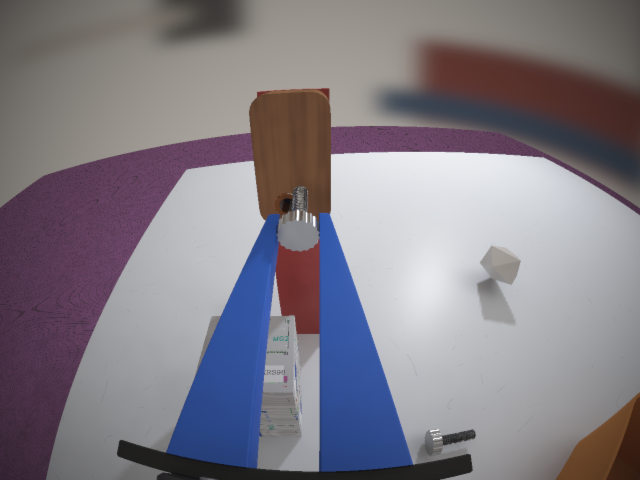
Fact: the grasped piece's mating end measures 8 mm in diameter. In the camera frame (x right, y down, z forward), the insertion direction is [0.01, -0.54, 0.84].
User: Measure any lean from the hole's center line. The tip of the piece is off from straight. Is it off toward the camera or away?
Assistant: toward
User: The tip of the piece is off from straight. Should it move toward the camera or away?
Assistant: away
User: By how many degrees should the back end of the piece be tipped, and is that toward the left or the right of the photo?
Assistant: 3°, toward the left.
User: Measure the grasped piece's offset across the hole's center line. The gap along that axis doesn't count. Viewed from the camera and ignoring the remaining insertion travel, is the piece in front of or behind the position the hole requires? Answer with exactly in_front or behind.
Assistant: in_front
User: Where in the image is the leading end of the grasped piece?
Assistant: (300, 191)
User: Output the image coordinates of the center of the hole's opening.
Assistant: (287, 205)
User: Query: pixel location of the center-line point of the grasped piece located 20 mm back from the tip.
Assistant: (299, 215)
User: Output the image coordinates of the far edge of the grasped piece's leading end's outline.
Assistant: (299, 197)
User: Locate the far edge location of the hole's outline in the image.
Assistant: (286, 212)
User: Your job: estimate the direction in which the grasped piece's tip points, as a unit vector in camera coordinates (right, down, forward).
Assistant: [-0.01, -0.70, 0.72]
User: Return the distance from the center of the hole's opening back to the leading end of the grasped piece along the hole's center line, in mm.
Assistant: 1.8
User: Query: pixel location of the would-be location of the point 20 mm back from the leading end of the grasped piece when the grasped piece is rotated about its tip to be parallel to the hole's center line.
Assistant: (297, 208)
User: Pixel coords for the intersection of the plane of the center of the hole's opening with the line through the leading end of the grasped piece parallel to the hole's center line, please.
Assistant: (300, 190)
